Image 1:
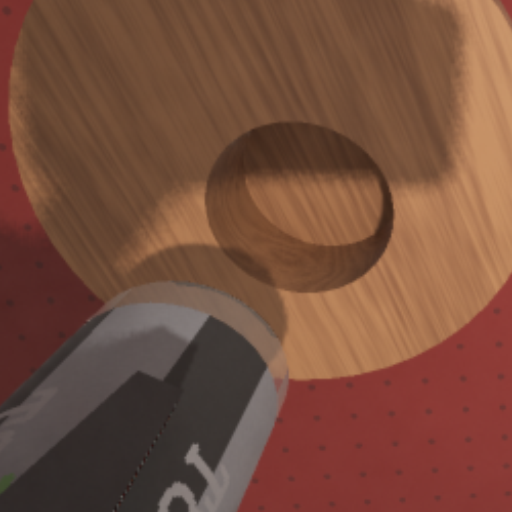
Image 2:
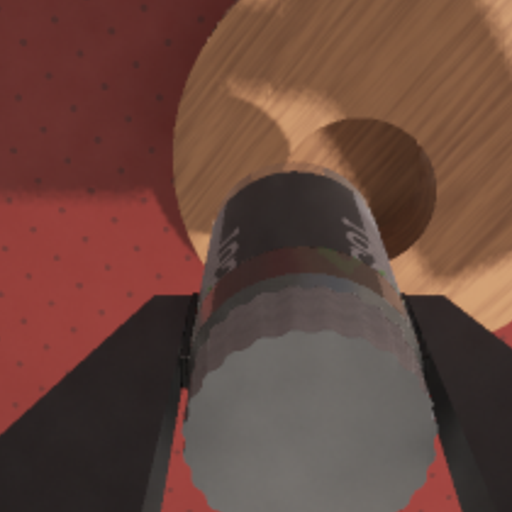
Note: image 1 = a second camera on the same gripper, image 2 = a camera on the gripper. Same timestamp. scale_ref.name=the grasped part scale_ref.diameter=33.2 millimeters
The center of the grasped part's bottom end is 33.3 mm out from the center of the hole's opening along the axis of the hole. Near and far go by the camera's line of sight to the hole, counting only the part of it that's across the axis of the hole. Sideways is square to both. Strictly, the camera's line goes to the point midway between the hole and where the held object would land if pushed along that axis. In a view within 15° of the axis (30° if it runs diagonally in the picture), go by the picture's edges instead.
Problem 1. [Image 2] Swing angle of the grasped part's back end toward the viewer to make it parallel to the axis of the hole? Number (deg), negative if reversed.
0
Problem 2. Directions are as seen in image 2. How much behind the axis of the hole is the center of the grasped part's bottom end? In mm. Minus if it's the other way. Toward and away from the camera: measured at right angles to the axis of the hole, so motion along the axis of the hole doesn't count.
-5.7
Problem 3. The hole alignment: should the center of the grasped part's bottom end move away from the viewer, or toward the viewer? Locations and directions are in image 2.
away
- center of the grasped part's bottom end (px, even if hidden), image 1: x=191, y=362
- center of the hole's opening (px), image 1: x=300, y=211
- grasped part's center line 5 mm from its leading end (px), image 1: x=178, y=381
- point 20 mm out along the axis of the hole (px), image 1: x=270, y=255
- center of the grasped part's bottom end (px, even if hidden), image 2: x=293, y=236
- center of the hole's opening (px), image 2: x=357, y=195
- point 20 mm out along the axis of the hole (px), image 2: x=366, y=224
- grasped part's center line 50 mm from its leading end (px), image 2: x=303, y=364
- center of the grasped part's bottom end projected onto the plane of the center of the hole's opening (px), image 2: x=289, y=186
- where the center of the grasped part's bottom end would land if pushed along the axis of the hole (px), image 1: x=257, y=267
